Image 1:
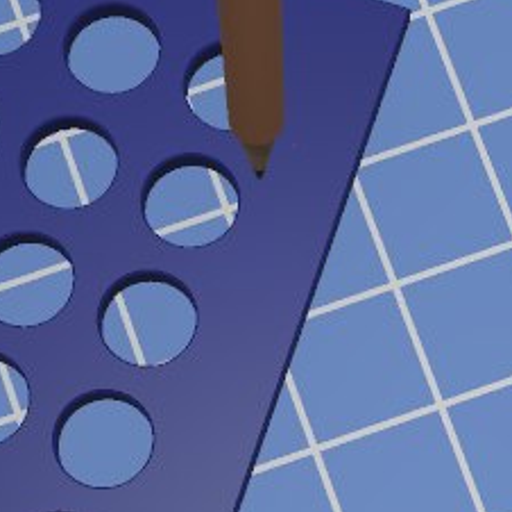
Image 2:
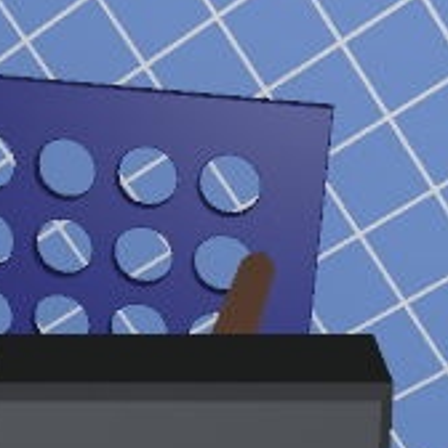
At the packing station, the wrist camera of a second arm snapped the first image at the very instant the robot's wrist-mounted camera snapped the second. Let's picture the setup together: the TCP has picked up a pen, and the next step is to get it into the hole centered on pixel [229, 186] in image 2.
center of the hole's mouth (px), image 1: (232, 84)
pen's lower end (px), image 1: (259, 176)
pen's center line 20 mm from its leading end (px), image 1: (255, 110)
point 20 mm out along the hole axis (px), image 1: (224, 19)
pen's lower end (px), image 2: (263, 252)
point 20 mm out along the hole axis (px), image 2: (219, 207)
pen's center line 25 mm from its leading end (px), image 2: (253, 279)
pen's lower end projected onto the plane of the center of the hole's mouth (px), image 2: (264, 248)
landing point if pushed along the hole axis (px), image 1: (260, 186)
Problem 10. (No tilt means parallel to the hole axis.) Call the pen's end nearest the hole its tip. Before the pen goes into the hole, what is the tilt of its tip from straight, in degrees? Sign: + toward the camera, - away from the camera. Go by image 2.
-3°
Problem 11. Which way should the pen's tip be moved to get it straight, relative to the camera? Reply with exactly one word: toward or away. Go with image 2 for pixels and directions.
toward
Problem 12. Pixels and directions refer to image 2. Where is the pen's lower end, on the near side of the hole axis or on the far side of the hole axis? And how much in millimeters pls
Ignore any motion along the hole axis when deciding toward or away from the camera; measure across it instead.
11.5 mm to the far side
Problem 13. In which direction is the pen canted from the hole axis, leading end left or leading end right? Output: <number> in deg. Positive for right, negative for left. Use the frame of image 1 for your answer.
-1
